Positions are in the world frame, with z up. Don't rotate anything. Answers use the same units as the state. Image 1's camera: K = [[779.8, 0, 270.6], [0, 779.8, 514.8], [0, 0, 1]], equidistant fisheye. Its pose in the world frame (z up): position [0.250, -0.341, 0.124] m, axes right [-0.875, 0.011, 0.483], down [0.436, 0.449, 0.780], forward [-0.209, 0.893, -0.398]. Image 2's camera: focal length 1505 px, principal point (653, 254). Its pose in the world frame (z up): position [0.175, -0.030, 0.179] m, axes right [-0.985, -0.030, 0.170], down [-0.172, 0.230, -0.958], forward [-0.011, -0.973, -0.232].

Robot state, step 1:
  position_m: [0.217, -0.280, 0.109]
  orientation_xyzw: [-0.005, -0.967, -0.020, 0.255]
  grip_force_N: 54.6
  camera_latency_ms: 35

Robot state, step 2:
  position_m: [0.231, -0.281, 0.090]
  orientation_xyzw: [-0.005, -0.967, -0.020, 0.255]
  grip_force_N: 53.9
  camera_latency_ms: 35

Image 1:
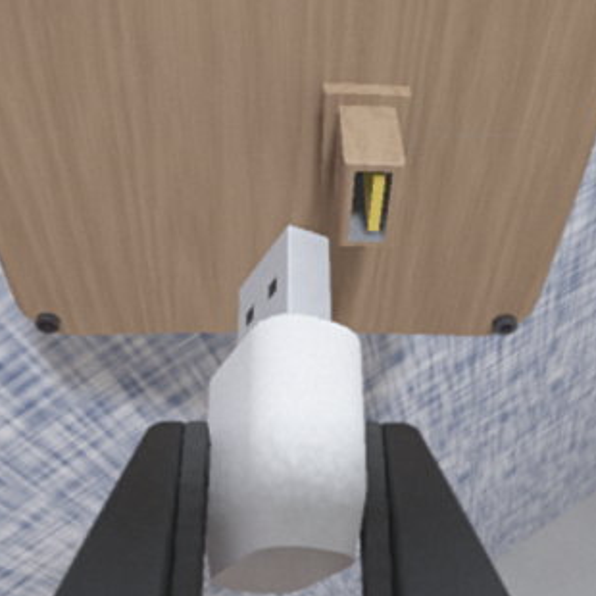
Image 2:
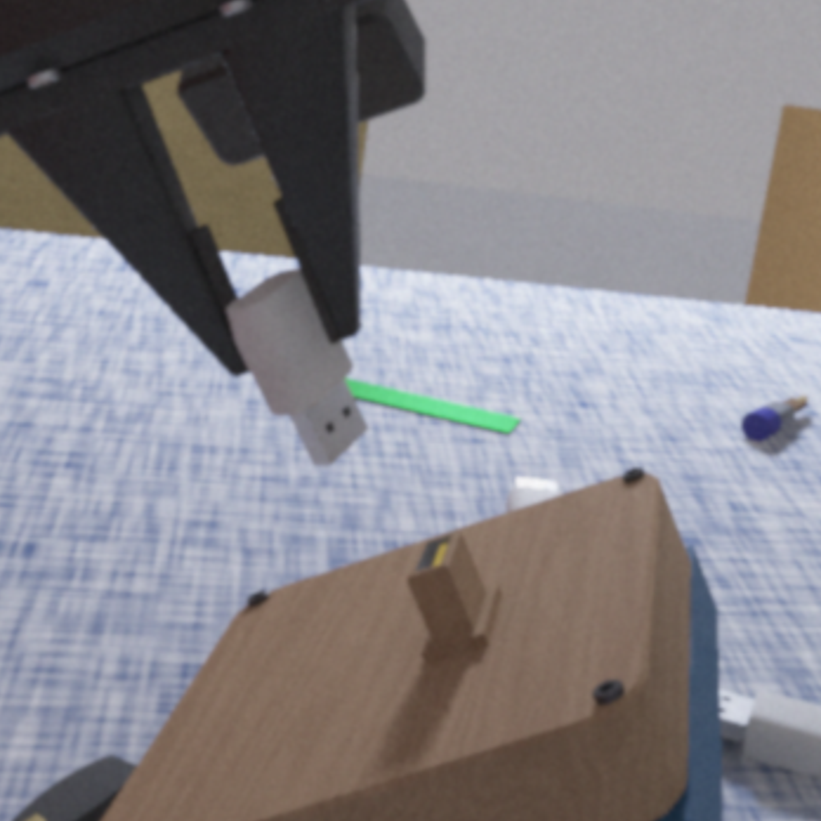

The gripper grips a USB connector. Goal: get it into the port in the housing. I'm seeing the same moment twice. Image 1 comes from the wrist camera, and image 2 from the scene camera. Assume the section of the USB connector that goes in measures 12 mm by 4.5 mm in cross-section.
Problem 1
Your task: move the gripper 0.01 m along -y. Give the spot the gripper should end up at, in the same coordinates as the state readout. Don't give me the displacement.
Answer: [0.231, -0.291, 0.090]
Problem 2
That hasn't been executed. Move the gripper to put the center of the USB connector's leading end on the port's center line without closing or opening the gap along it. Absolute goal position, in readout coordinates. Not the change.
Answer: [0.221, -0.271, 0.096]
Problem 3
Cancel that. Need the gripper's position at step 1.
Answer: [0.217, -0.280, 0.109]
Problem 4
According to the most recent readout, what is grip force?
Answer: 53.9 N
